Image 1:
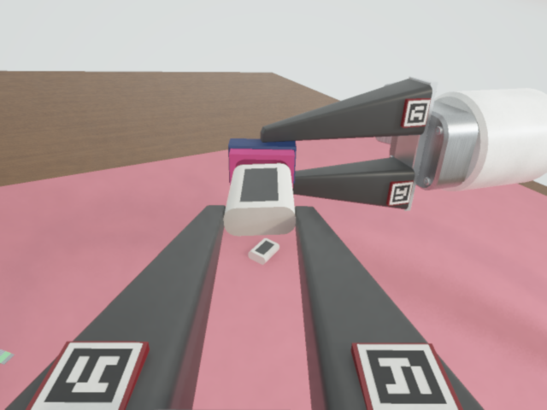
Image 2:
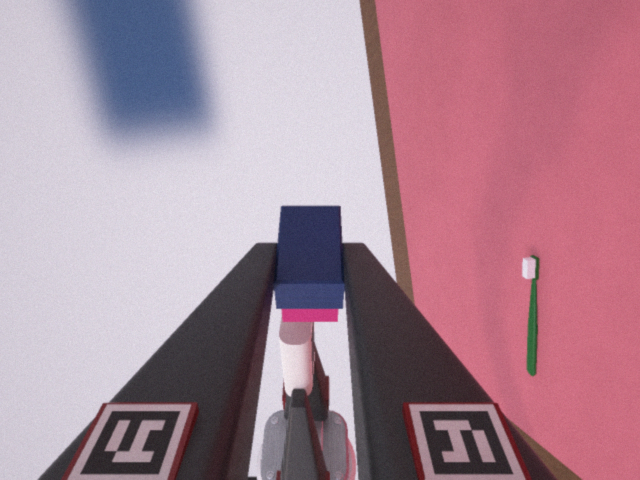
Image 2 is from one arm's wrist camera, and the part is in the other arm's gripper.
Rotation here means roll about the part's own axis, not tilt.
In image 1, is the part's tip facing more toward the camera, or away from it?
away
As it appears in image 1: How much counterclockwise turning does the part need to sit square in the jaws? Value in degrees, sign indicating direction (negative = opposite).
-3
